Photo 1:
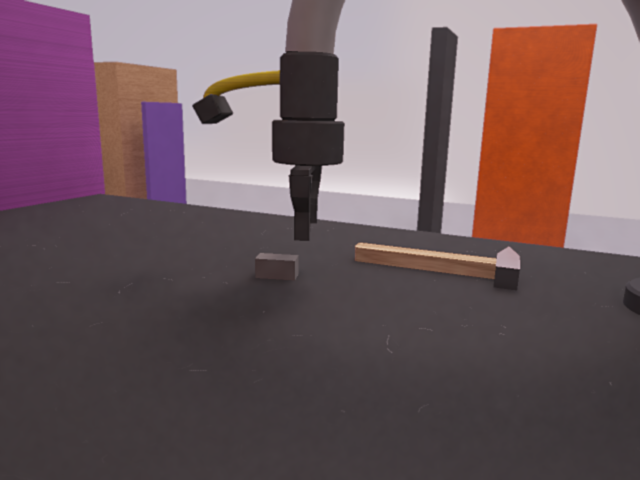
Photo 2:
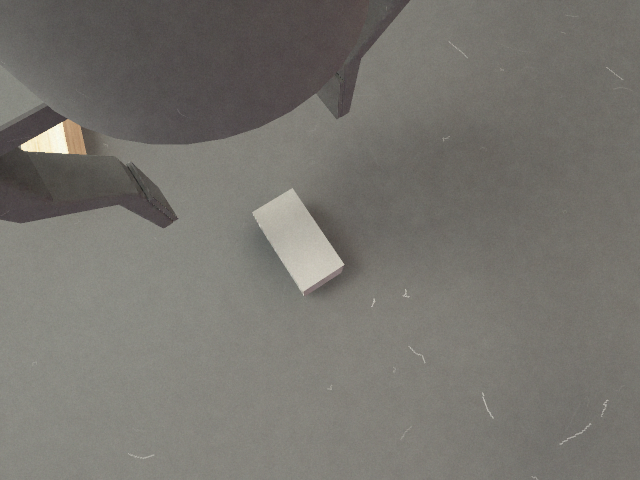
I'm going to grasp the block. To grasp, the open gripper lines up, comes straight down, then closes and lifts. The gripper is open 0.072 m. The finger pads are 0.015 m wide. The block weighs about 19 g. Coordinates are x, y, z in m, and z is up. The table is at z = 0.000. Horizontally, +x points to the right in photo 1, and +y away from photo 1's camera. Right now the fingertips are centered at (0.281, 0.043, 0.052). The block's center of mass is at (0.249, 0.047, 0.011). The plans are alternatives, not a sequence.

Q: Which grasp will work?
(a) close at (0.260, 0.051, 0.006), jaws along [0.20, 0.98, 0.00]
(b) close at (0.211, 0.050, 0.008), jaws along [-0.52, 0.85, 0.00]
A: (a)

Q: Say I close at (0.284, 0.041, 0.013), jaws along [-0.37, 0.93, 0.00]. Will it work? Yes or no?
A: No

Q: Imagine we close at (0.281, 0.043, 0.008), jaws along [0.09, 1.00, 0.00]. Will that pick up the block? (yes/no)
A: no

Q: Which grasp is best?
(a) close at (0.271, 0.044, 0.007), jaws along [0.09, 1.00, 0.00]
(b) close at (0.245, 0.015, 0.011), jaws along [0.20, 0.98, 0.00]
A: (a)

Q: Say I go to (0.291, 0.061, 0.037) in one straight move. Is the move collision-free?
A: Yes

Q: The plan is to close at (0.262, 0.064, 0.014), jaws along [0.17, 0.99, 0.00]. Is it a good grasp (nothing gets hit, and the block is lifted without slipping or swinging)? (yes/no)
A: yes

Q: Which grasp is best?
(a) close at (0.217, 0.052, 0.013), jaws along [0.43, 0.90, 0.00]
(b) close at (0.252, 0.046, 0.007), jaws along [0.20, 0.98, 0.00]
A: (b)

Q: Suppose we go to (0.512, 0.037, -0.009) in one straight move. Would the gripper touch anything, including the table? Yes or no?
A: Yes

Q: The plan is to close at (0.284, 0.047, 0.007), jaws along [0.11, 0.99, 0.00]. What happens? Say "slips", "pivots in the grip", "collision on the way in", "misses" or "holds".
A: misses

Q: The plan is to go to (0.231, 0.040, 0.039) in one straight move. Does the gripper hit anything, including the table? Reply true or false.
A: false
